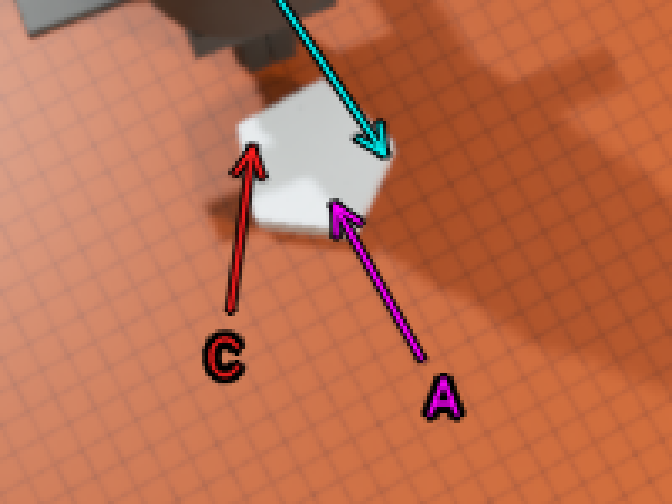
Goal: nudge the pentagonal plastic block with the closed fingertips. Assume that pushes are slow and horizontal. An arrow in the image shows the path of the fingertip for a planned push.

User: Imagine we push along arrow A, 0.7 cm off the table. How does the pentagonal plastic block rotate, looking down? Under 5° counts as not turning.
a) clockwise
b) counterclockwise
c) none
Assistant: c
